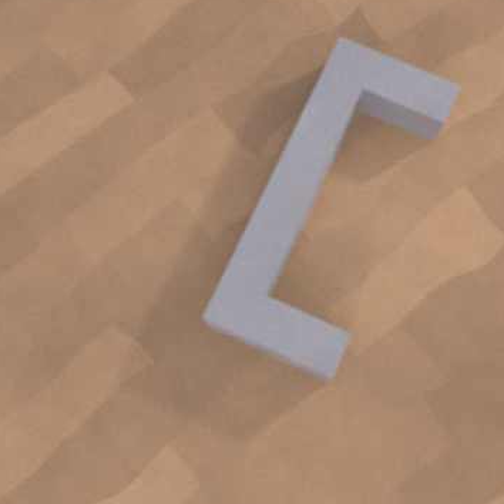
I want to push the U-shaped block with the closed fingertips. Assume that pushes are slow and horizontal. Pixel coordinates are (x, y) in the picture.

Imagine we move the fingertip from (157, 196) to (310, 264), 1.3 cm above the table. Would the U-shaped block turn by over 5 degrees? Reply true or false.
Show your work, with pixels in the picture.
In the picture, it goes mostly right.
The center of mass is at (315, 196).
The push's line passes below the center of mass.
Pushing right, below the center of mass, turns it counterclockwise.
Answer: true
